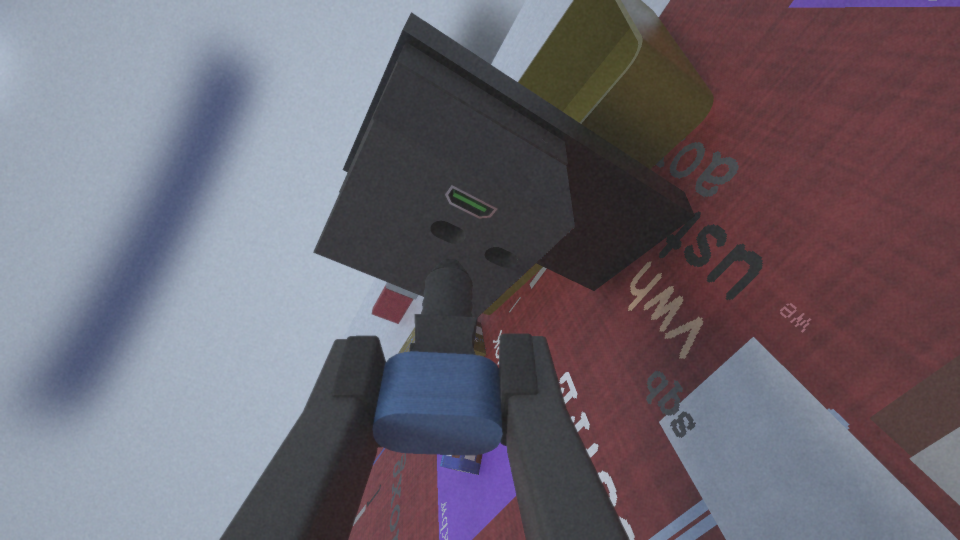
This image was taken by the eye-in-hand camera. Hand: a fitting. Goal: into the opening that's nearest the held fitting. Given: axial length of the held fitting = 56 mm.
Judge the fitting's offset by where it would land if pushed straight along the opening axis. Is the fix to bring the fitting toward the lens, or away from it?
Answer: Toward the lens, 3 mm.

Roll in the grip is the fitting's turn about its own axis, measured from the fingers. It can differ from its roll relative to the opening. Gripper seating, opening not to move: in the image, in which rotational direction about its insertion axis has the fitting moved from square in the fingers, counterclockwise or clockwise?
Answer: Clockwise

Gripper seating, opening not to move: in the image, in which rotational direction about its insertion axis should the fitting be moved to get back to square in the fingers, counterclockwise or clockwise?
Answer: Counterclockwise

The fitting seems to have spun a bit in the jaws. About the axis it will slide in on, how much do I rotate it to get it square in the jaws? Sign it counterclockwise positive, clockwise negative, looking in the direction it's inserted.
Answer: 6°

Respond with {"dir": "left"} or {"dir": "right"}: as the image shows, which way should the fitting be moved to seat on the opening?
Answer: {"dir": "left"}

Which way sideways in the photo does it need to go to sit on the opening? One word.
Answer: left

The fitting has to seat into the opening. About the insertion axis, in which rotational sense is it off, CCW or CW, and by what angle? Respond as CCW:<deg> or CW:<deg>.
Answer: CCW:26

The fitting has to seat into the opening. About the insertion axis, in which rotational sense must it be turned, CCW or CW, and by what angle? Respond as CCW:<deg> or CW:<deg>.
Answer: CW:26

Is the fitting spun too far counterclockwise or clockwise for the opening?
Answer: Counterclockwise

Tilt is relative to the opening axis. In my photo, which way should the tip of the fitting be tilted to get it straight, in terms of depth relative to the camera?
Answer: Toward the camera

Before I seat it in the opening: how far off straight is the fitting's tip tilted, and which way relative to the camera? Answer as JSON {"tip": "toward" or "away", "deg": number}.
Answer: {"tip": "away", "deg": 6}

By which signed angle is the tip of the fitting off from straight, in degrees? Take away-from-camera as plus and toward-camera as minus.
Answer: +6°

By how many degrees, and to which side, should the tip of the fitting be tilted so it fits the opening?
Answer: 3° to the right

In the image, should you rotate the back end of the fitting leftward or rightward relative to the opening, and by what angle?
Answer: Leftward, 3°

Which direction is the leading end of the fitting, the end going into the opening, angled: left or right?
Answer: left
